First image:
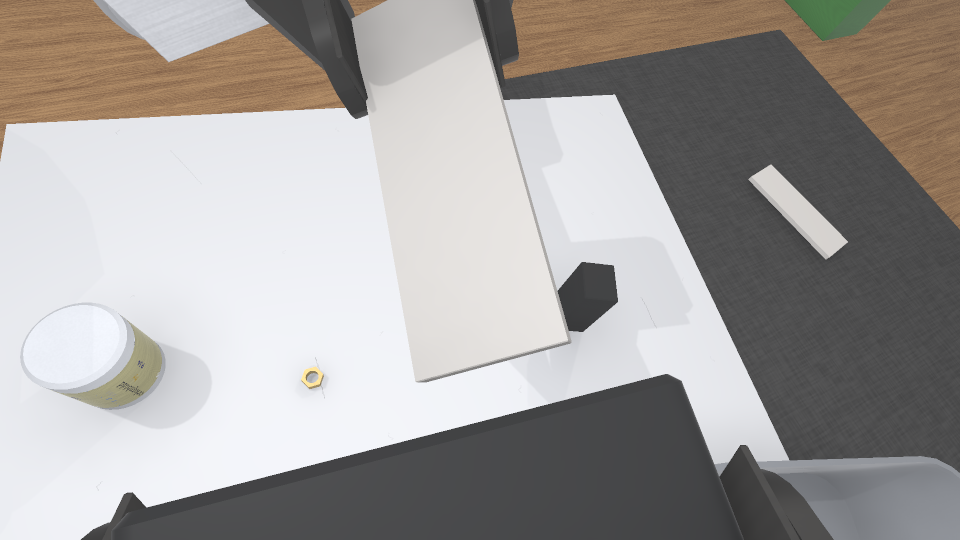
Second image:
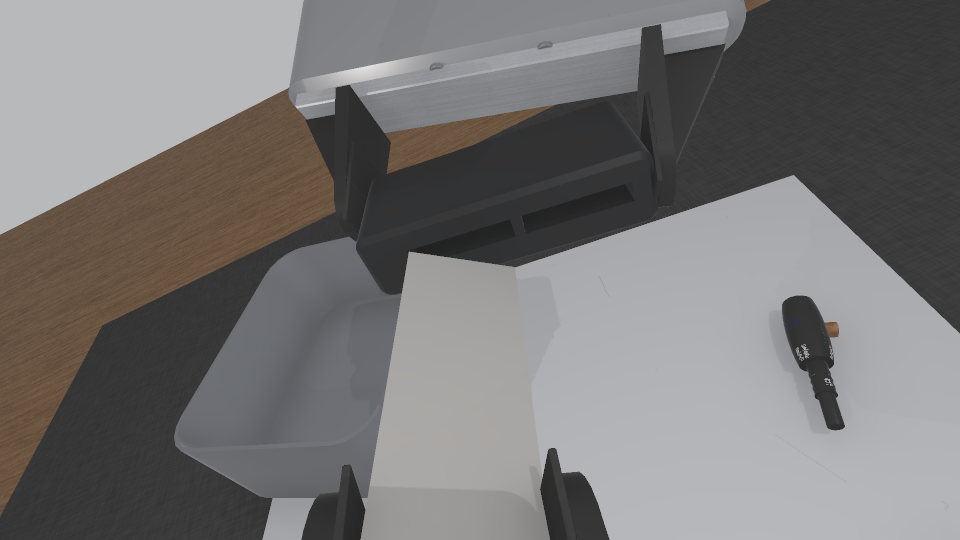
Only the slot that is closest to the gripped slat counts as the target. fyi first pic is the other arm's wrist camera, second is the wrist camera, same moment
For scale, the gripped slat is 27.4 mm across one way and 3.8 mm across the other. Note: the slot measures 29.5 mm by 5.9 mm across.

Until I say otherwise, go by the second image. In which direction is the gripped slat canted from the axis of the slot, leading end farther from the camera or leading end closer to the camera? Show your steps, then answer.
If it were straight, the gripped slat would be seen about 38° from end-on
It's seen about 37° from end-on
Its back end leans 38 - 37 = 1° closer to the camera, so its leading end points farther from the camera
Answer: farther
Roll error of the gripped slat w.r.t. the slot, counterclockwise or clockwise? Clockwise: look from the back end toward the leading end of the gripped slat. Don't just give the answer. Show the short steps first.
Across its leading end, its midline runs from (408, 257) to (513, 272)
Matched to the slot, that would run from (412, 278) to (512, 250)
So it's rolled about 29° clockwise
Answer: clockwise
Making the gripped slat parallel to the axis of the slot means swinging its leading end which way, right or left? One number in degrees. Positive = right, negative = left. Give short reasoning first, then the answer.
Leading end at (461, 264)
50 mm back along its center line: (458, 434)
If it were straight, that would be at (469, 439)
The difference has a component of 10.2 px left
At about 5.68 px/mm, that's 10.2 / 5.68 = 1.8 mm
Its back end leans asin(1.8 / 50) = 2° that way, so its leading end points right
Answer: -2
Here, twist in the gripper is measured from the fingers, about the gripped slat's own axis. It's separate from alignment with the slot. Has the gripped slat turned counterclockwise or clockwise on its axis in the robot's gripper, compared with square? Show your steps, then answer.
Across its leading end, its midline runs from (408, 257) to (513, 272)
Square in the fingers, that would run from (408, 265) to (514, 264)
So it's rolled about 11° clockwise
Answer: clockwise
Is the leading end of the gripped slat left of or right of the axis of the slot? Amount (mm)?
left, 0.1 mm
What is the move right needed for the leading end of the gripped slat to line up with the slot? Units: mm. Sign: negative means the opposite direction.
0.1
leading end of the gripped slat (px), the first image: (492, 363)
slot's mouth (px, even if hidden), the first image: (505, 418)
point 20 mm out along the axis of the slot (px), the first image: (475, 303)
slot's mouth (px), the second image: (460, 243)
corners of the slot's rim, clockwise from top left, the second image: (406, 251), (510, 219), (516, 236), (414, 266)
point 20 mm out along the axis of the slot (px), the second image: (463, 292)
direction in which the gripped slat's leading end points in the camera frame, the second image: [-0.02, -0.60, 0.80]
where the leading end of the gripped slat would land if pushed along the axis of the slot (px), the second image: (460, 244)
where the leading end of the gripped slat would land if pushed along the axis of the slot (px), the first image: (506, 417)
